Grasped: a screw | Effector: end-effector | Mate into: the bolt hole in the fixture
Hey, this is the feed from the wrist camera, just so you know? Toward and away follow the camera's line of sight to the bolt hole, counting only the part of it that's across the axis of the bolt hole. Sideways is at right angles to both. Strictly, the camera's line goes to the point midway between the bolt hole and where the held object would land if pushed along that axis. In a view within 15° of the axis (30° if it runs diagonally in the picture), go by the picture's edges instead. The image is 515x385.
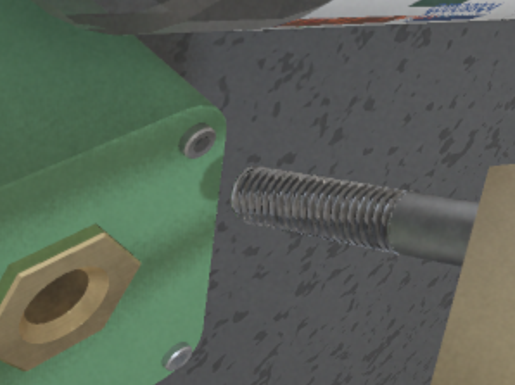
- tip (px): (251, 194)
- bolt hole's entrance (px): (65, 305)
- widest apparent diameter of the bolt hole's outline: 76 px
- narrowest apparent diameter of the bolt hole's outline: 37 px
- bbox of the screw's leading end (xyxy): [229, 165, 271, 222]
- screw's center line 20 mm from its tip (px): (369, 216)
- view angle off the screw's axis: 46°
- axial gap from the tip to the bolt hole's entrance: 5 mm
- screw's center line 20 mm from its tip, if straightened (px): (354, 286)
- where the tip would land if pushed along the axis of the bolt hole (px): (225, 170)

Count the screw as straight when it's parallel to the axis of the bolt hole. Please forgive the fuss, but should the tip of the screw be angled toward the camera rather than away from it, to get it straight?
Yes

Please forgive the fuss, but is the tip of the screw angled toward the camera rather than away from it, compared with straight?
No

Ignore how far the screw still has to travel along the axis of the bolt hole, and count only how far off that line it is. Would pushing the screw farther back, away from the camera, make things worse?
Yes

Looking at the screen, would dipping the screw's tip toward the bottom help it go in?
No

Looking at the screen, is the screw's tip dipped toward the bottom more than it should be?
Yes
